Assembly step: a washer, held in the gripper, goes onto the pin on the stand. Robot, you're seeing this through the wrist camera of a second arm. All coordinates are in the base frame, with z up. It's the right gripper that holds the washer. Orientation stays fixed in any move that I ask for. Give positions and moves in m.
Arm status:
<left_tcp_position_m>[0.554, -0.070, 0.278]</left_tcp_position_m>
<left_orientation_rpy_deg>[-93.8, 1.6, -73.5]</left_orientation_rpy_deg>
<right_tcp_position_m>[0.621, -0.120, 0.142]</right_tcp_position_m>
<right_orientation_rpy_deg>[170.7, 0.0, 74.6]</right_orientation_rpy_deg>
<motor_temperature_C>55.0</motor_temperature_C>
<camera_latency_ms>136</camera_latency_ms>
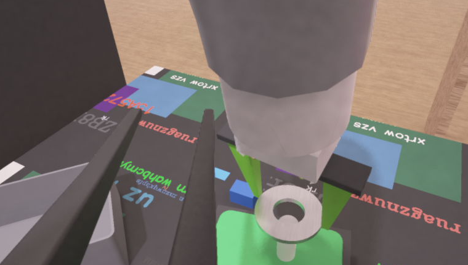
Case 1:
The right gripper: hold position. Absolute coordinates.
[0.621, -0.120, 0.142]
